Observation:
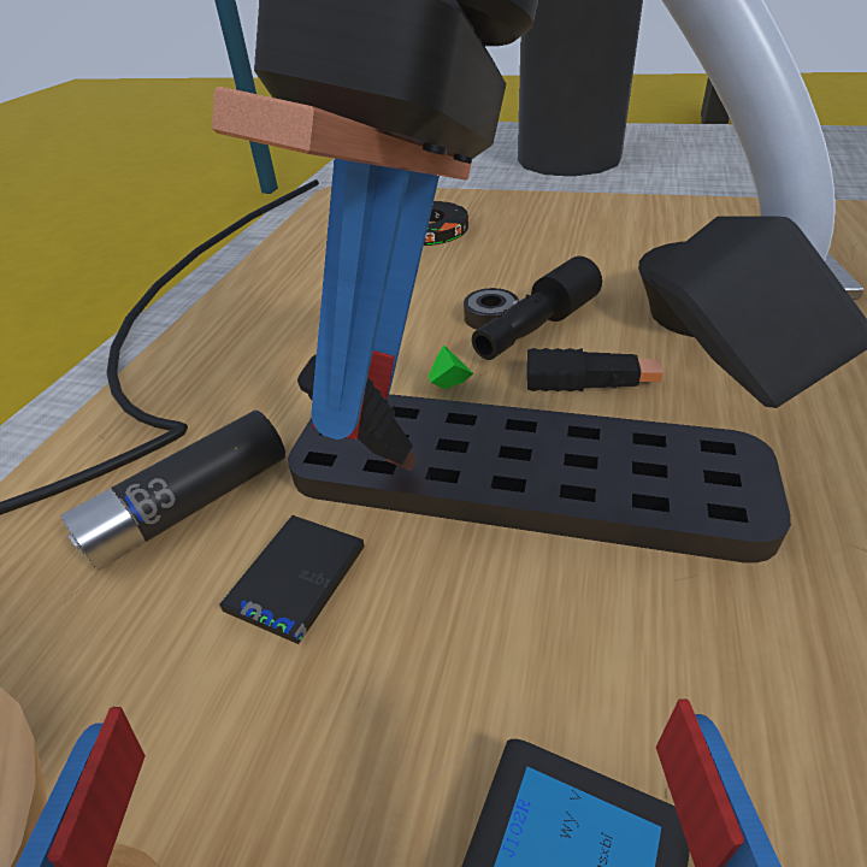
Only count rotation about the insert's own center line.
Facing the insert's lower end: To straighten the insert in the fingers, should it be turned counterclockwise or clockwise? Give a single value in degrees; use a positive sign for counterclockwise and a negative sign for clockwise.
-31
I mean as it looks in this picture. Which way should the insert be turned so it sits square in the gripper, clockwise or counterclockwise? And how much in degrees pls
31° counterclockwise
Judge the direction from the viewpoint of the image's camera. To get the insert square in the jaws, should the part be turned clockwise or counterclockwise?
counterclockwise
